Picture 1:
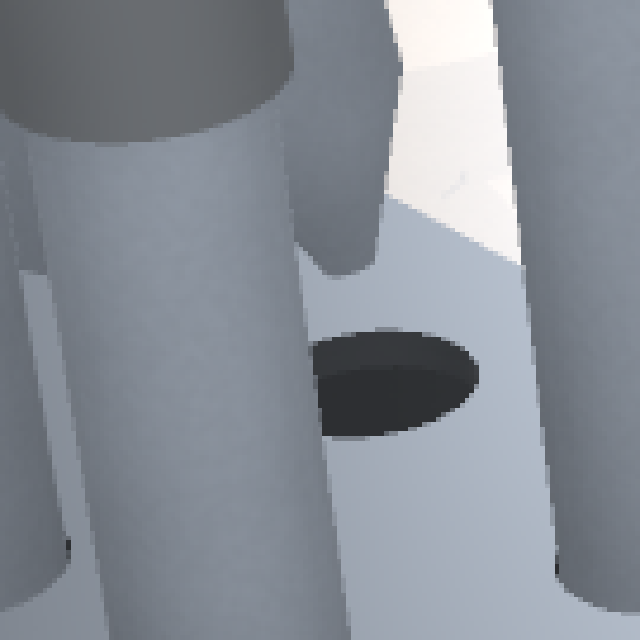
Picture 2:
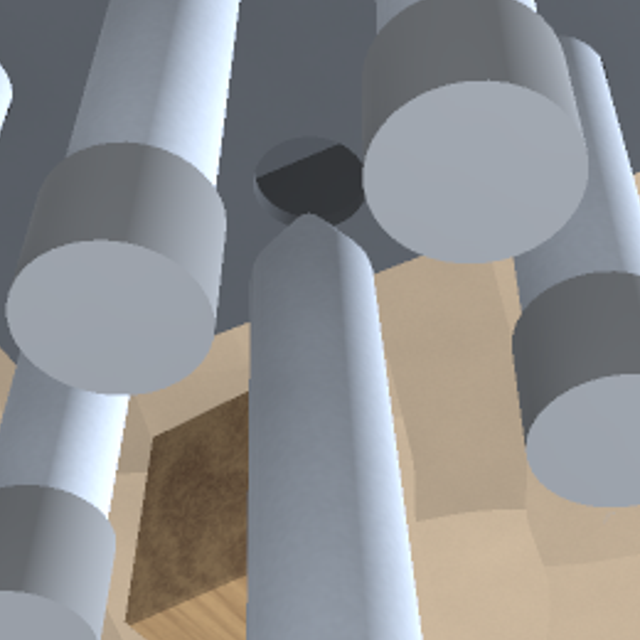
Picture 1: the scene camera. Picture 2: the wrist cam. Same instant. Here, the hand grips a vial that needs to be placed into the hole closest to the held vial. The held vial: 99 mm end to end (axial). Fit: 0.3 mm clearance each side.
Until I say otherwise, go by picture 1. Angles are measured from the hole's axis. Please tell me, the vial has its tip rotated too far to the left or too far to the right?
Too far to the right.
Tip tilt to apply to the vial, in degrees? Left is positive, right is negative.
+8°
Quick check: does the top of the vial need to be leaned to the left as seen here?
No.
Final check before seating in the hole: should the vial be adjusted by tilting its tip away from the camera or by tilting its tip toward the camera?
It should be adjusted by tilting its tip 2° away from the camera.
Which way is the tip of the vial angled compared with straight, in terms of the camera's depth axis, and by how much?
Toward the camera, 2°
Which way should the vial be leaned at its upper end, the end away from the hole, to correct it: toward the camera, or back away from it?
Toward the camera
